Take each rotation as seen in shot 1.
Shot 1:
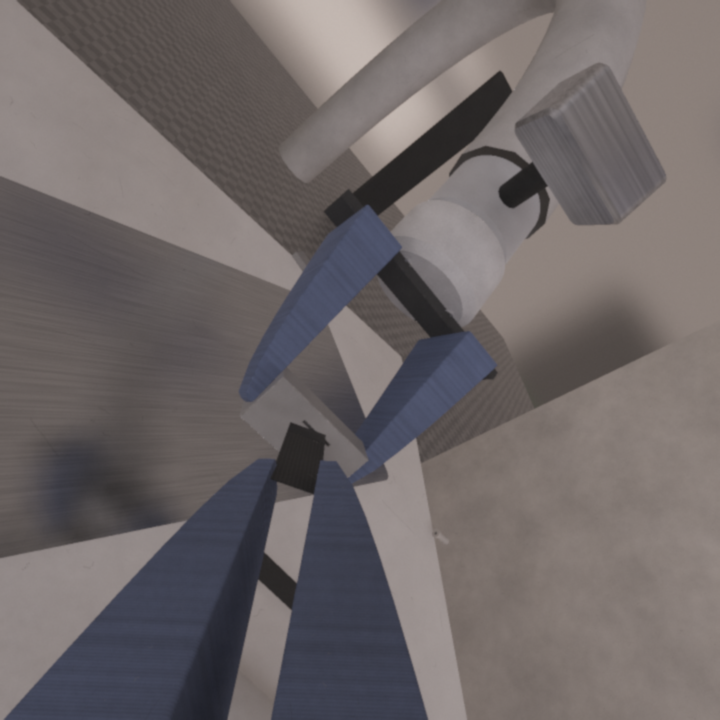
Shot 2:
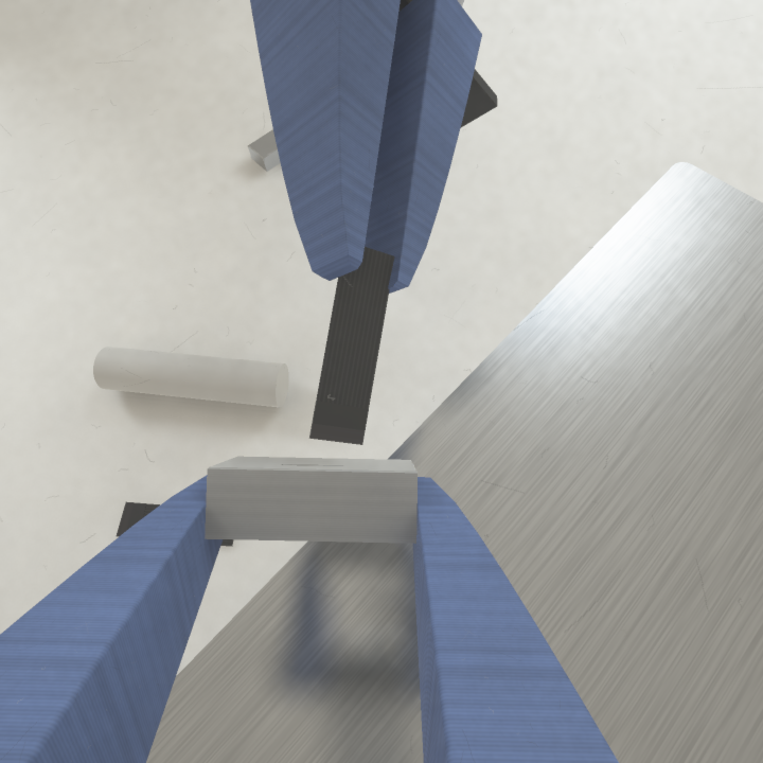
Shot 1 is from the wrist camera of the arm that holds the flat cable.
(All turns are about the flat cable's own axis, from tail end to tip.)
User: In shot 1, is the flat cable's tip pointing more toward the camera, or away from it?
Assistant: Away

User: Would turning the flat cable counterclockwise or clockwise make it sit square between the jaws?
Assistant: Counterclockwise
